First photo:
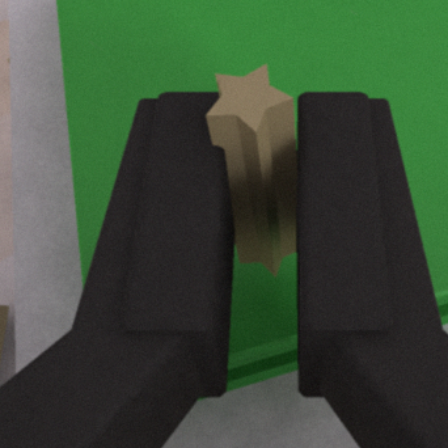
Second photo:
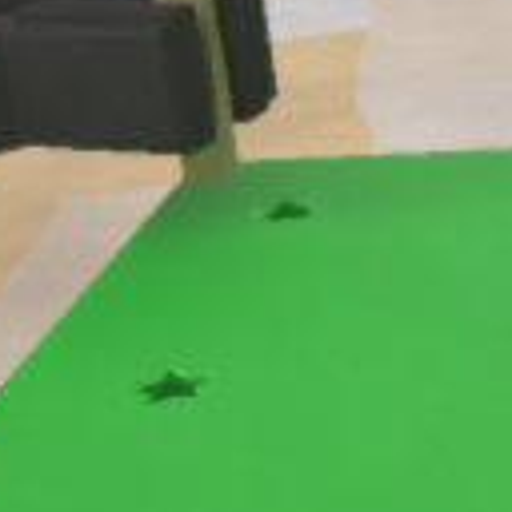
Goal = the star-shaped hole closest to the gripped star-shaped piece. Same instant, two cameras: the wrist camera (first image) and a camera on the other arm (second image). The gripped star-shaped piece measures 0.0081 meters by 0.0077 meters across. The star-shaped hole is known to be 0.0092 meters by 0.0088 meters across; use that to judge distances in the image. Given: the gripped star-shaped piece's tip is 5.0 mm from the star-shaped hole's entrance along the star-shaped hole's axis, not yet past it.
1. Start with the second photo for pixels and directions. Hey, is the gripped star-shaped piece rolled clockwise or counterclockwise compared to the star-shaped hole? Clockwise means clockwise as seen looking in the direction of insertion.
clockwise

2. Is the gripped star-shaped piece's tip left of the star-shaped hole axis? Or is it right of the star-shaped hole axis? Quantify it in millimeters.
left, 10 mm

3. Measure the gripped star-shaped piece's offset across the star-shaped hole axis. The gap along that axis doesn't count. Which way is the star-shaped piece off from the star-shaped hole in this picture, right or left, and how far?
Left, 10 mm

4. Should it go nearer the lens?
Yes

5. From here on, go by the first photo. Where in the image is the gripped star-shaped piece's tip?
(268, 246)

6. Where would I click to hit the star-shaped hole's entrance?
(254, 198)

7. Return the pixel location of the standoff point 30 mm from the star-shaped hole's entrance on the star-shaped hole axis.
(244, 56)

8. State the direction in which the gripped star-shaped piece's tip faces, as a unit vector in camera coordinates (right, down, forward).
[0.05, 0.65, 0.76]

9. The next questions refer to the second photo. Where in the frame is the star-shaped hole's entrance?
(286, 210)

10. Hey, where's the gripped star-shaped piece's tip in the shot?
(211, 178)

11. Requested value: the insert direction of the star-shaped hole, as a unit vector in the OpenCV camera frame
[0.09, 0.88, 0.46]

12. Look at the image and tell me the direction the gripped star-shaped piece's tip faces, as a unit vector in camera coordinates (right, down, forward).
[0.08, 0.90, 0.42]

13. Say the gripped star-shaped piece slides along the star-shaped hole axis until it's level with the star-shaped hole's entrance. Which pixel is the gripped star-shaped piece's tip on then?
(217, 212)

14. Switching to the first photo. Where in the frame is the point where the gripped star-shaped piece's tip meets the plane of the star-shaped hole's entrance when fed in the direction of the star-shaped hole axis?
(269, 263)
